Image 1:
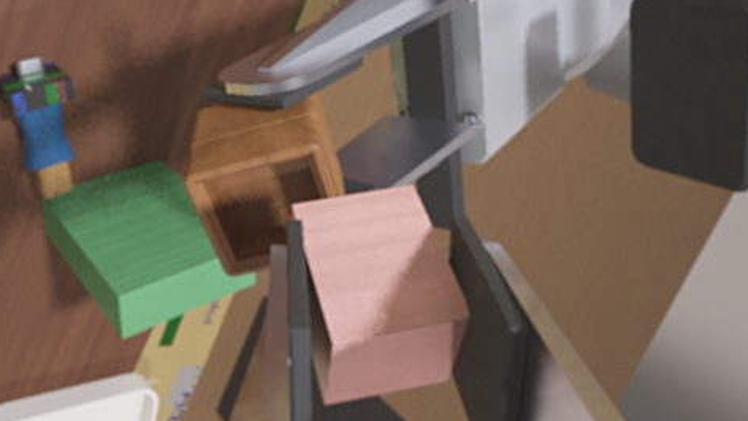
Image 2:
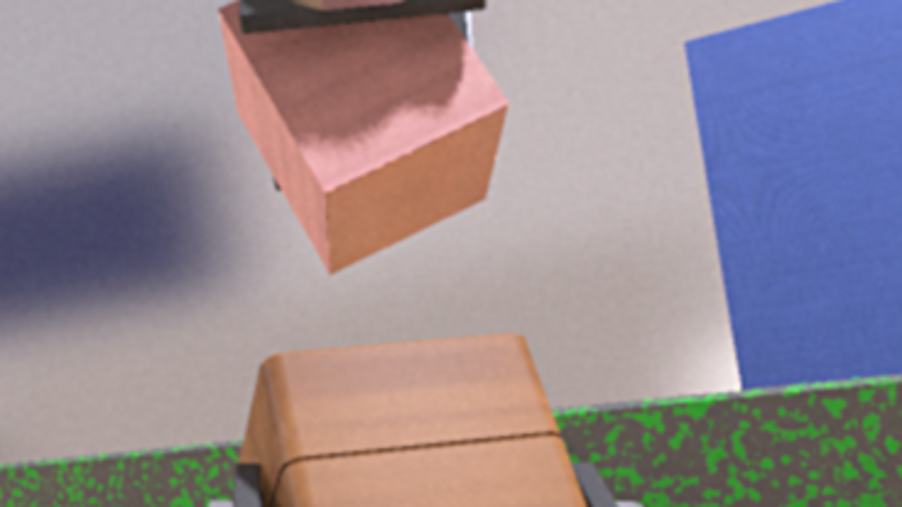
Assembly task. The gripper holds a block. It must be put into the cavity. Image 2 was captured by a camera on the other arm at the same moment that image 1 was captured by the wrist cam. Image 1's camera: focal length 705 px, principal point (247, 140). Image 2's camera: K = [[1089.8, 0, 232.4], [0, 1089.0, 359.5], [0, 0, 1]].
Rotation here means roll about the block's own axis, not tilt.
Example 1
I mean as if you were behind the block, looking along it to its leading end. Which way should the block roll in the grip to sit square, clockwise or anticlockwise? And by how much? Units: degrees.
2° anticlockwise
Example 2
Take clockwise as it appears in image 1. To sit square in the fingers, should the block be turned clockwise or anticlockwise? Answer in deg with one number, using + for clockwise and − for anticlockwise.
-2
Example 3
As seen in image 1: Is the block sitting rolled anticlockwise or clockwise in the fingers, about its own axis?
Clockwise
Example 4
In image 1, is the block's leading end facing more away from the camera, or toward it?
Away
